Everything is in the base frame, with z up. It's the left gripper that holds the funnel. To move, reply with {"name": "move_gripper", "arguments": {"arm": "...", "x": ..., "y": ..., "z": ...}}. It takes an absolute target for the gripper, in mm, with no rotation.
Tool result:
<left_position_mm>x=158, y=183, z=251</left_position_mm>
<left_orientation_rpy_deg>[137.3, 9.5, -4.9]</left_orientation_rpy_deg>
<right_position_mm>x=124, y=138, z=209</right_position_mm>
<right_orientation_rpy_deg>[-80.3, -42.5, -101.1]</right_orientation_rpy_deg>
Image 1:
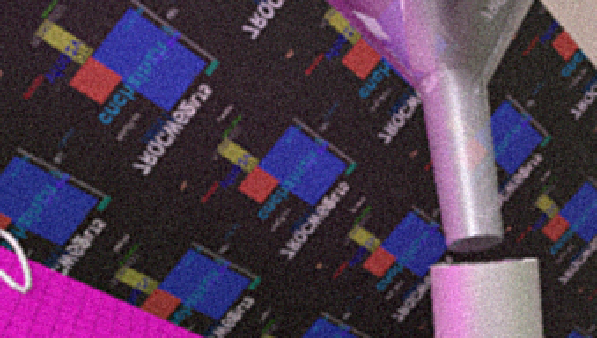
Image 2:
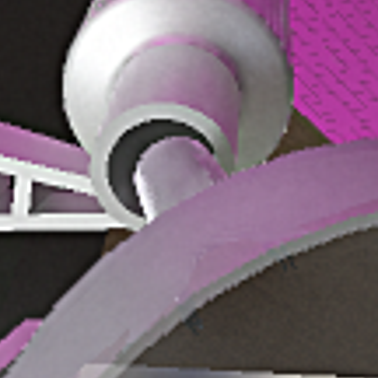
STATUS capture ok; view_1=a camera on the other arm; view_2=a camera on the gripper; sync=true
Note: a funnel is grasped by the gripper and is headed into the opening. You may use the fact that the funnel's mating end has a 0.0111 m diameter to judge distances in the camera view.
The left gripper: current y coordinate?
183 mm
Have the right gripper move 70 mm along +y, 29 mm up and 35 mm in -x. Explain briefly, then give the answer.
Now at x=124, y=138, z=209
Move by x=-35, y=70, z=29
x: 124 - 35 = 89
y: 138 + 70 = 208
z: 209 + 29 = 238
Final answer: {"name": "move_gripper", "arguments": {"arm": "right", "x": 89, "y": 208, "z": 238}}
